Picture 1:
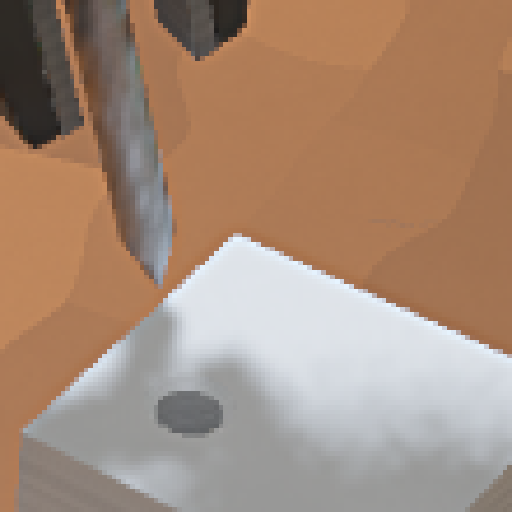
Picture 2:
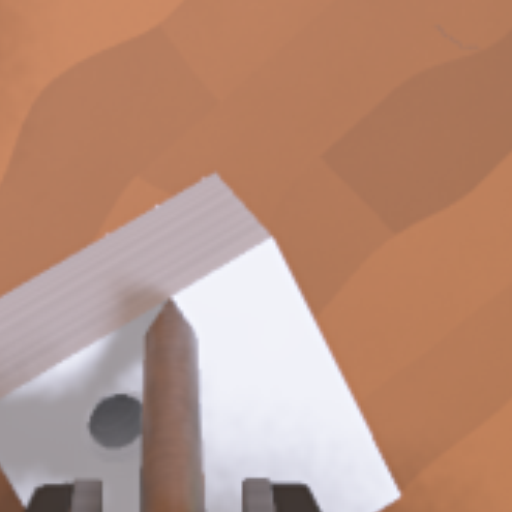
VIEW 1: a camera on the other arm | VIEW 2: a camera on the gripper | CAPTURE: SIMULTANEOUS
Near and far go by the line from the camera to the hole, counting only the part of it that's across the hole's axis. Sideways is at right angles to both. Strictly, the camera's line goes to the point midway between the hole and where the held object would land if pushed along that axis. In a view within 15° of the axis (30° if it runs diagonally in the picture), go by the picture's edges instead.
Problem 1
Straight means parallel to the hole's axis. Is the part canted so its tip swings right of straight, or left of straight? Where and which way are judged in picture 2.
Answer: Right
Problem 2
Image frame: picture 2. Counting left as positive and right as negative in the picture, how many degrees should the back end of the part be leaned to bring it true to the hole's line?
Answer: -15°
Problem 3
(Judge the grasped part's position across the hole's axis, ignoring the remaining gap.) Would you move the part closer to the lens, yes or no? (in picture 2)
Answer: No
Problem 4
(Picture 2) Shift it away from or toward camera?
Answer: Away
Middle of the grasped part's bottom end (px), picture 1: (158, 283)
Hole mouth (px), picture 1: (190, 404)
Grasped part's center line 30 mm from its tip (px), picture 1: (108, 59)
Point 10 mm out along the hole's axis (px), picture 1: (199, 318)
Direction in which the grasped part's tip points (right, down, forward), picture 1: [0.27, 0.60, 0.75]
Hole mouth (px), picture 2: (119, 426)
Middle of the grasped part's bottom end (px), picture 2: (170, 302)
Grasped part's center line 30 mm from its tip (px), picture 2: (172, 489)
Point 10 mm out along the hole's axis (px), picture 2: (145, 480)
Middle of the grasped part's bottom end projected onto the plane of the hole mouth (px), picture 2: (165, 294)
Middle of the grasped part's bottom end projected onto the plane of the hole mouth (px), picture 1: (157, 298)
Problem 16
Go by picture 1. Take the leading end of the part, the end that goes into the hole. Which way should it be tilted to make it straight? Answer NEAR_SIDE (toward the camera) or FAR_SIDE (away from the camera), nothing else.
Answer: NEAR_SIDE
